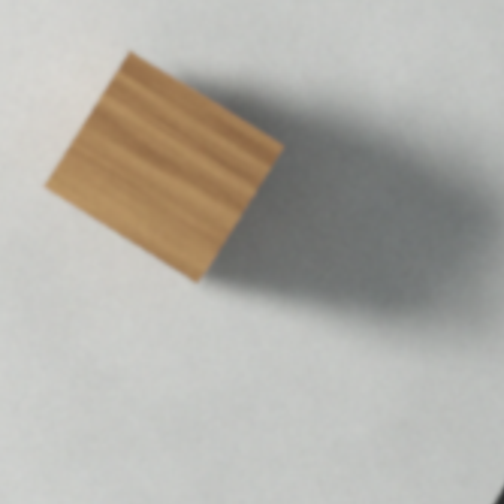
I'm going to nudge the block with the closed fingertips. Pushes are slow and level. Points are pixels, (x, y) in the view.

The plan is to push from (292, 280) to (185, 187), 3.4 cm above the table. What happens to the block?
It slides along with almost no turn.
